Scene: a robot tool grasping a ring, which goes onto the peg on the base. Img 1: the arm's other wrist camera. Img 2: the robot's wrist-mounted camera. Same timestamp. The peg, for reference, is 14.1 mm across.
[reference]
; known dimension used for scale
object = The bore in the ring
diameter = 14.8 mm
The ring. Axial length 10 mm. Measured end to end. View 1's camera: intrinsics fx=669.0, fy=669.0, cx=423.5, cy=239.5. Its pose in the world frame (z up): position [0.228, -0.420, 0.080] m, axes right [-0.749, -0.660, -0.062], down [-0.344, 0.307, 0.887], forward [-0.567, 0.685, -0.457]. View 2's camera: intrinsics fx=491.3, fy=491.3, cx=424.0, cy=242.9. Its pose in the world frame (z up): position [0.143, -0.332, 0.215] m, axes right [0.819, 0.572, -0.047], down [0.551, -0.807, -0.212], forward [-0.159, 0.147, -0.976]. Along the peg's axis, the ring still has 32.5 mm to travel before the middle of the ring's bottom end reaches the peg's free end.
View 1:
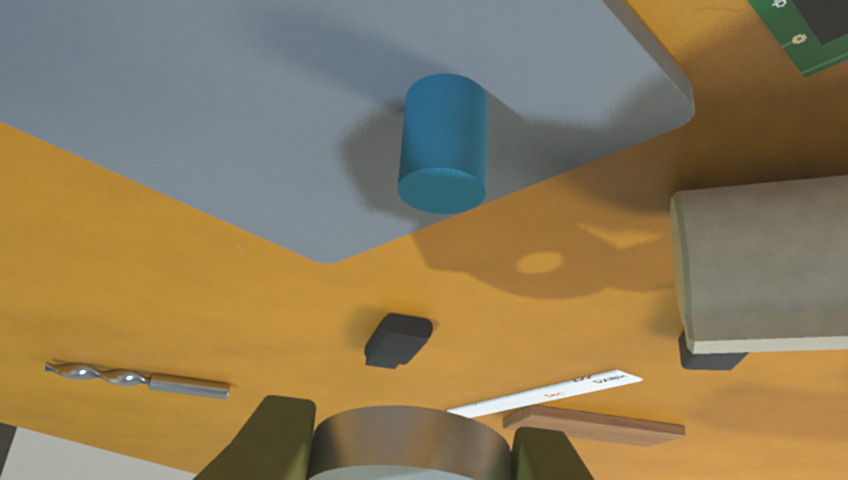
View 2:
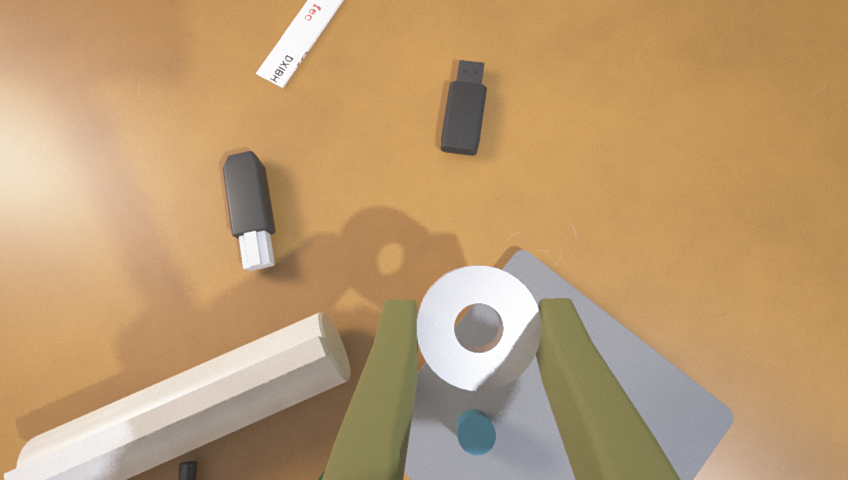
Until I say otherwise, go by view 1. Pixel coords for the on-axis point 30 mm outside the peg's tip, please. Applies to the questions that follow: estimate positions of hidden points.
[430, 377]
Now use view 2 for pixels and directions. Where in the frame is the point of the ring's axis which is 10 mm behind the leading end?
[478, 328]
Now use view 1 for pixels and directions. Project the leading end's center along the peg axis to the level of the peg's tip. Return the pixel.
[422, 286]
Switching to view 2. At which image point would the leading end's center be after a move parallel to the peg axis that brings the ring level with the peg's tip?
[470, 328]
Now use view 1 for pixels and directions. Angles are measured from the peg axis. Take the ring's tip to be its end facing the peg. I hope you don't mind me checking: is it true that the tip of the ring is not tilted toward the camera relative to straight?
Yes
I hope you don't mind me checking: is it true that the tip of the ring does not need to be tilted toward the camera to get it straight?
No
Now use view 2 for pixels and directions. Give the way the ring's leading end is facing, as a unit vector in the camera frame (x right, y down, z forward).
[0.01, 0.03, 1.00]
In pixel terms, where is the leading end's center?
[475, 323]
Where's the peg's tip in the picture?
[476, 434]
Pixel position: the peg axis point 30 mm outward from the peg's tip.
[482, 451]
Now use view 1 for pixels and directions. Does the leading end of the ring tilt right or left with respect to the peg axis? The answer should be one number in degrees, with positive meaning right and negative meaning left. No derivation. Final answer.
+1
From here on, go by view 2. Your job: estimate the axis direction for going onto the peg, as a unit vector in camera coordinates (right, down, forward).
[0.05, 0.21, 0.98]
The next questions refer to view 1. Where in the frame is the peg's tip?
[441, 192]
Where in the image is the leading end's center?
[411, 446]
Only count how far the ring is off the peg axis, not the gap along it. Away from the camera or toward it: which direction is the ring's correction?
Toward the camera.
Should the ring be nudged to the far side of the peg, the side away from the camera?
No
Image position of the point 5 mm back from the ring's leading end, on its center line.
[409, 472]
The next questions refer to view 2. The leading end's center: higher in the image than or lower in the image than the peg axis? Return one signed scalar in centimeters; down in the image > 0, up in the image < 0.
-3.84
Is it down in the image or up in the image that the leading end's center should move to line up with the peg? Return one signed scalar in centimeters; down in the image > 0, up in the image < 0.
+3.84
